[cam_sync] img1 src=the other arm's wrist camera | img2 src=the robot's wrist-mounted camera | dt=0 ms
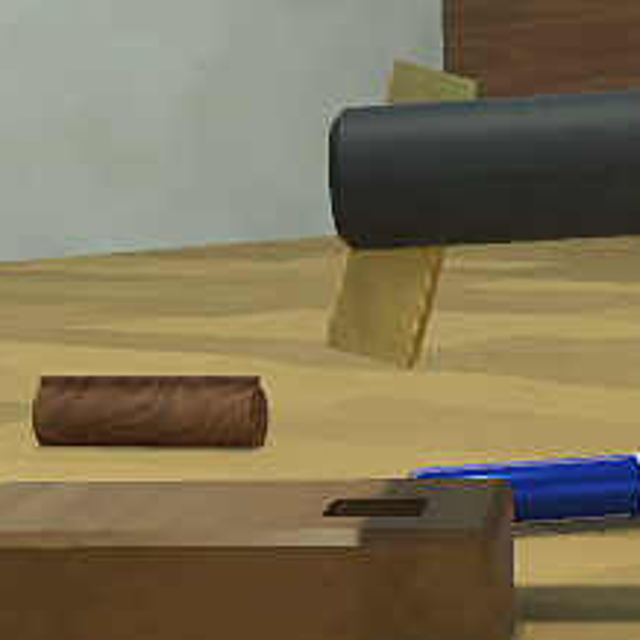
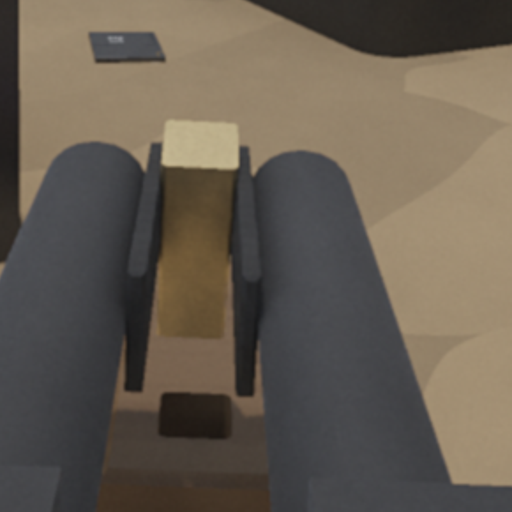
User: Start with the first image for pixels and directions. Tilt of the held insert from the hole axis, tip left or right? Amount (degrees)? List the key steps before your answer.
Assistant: Tip at (371, 352)
20 mm back along its center line: (420, 155)
If it were straight, that would be at (365, 149)
The difference has a component of 55.3 px right
At about 10.25 px/mm, that's 55.3 / 10.25 = 5.4 mm
Its back end leans asin(5.4 / 20) = 16° that way, so its tip points left
=> left, 16°
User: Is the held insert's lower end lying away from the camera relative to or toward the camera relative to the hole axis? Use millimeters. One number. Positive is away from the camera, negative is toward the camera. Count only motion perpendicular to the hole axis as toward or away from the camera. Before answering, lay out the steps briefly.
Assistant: The first image: tip at (371, 352), hole at (376, 507)
The second image: tip at (191, 312), hole at (195, 414)
Let g be the gap along the axis, d the offset away from the first image's camera, and s the offset to the right in the first image
s ≈ 0.0 mm
In the first image it looks 15.4 mm out along the axis: 0.98 g + 0.19 d = 15.4
In the second image it looks -1.1 mm across the axis (right is positive): 0.99 d + 0.14 s = -1.1
Solving: g = 15.9 mm, d = -1.1 mm
=> -1.1
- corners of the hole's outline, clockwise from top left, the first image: (334, 498), (430, 498), (420, 516), (319, 517)
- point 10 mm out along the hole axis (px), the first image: (373, 409)
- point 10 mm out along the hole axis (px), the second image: (198, 350)
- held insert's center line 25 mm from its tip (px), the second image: (199, 164)
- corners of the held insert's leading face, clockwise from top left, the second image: (160, 286), (224, 289), (224, 339), (156, 336)
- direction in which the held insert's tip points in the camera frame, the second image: [-0.05, 0.85, 0.52]
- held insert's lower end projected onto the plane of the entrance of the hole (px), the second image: (186, 415)
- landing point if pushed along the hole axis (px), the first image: (376, 509)
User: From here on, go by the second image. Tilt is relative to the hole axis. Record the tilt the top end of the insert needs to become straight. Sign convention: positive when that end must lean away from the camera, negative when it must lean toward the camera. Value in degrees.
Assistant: 16°
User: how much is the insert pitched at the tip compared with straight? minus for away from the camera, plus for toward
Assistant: -16°
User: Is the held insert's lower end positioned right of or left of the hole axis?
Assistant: left
